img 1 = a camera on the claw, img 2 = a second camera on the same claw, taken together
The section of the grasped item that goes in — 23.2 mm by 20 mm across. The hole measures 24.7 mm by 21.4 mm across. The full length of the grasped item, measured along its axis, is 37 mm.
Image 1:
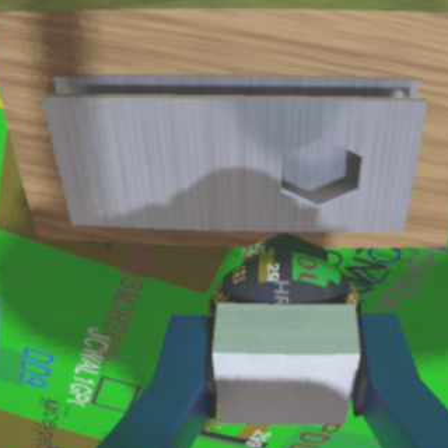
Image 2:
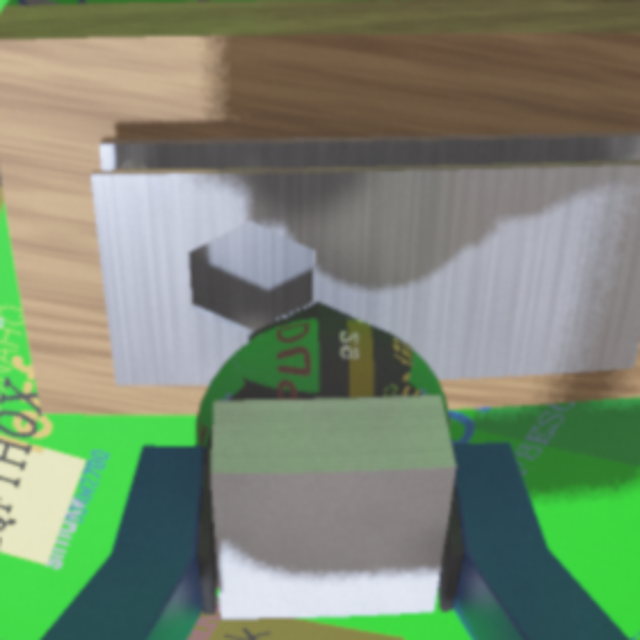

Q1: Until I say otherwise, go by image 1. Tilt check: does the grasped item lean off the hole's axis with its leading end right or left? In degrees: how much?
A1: 0°
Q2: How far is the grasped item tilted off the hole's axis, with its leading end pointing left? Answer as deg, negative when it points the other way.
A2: 0
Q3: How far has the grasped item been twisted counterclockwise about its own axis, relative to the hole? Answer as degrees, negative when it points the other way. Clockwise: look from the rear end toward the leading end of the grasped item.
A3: 0
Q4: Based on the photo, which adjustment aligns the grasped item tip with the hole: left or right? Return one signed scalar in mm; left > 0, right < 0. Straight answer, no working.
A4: -10.2
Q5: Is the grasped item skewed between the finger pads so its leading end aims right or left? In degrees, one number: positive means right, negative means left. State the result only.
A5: 1
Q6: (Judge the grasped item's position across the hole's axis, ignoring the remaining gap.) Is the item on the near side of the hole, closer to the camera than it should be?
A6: No
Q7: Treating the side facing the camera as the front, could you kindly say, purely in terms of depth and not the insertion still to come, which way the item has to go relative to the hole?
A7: Toward the front
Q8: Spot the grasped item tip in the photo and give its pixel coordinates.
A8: [284, 264]
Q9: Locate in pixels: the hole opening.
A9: [321, 174]
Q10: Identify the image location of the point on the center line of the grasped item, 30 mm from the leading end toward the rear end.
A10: [284, 366]
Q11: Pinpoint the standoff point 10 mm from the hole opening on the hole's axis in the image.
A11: [323, 199]
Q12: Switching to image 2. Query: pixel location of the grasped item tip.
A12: [317, 360]
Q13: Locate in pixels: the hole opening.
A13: [251, 281]
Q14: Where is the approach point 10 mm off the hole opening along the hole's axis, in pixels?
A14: [251, 316]
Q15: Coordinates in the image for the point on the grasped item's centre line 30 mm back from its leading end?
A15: [328, 510]
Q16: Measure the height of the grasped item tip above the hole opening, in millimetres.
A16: 28.1 mm
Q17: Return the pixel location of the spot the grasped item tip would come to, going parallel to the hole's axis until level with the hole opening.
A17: [309, 254]
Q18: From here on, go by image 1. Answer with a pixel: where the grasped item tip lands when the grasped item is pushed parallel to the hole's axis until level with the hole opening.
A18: [284, 189]
